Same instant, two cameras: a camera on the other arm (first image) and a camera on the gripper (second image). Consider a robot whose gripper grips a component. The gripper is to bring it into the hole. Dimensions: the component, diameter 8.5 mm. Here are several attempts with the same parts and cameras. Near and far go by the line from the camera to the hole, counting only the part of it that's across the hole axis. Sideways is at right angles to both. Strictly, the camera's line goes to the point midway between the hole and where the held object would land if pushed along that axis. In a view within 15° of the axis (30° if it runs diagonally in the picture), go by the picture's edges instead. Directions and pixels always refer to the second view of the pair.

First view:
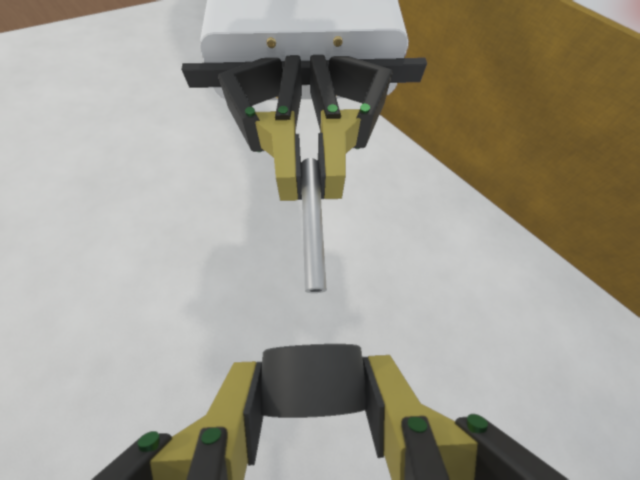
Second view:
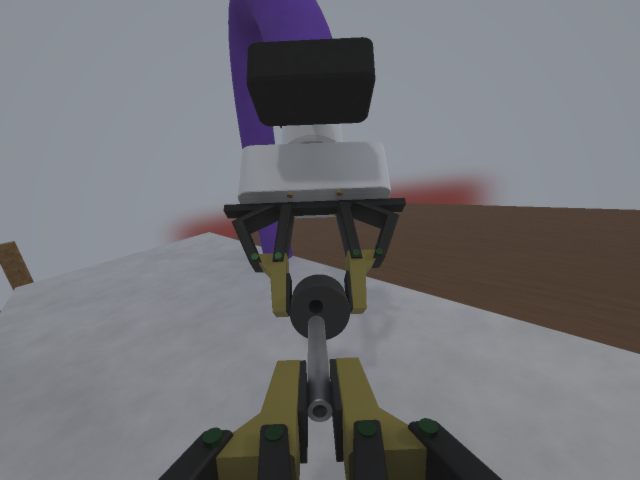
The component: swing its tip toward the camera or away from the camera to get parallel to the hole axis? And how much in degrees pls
0°
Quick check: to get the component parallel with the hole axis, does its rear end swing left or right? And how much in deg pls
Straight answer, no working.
0°
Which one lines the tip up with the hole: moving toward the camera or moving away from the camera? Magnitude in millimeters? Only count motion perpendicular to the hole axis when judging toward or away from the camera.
0.0 mm

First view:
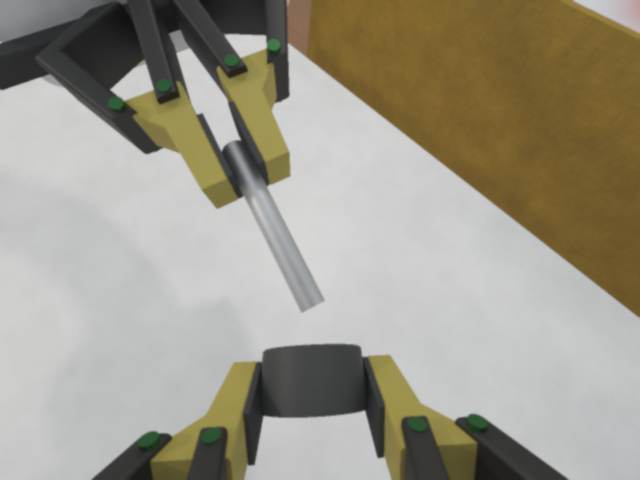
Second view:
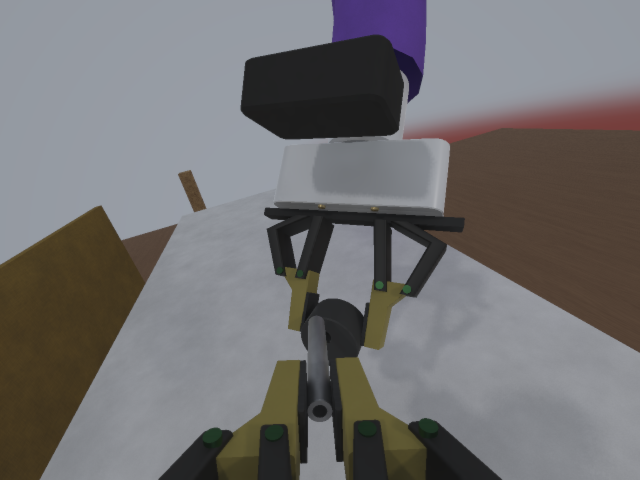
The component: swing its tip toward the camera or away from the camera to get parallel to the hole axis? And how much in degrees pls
Toward, 23°
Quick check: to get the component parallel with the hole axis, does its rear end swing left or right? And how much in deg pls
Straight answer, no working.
Left, 16°
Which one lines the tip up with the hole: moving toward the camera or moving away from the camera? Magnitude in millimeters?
Away, 16.9 mm
